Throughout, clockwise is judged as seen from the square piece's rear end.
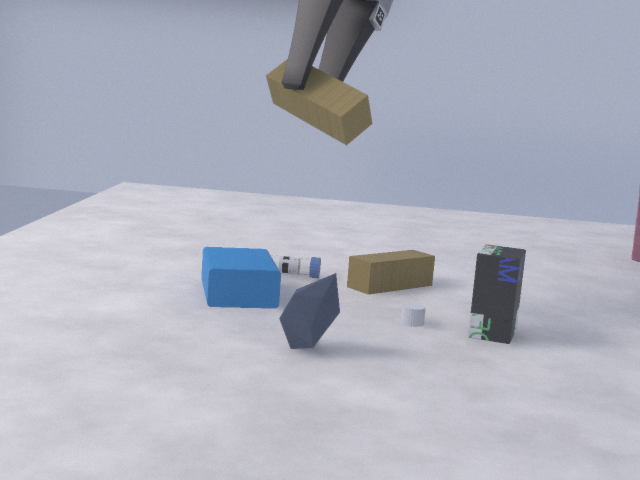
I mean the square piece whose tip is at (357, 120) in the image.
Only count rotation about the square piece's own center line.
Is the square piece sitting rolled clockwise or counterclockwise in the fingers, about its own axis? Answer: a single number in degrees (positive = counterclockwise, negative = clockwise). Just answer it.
+21
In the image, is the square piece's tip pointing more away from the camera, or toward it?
Toward
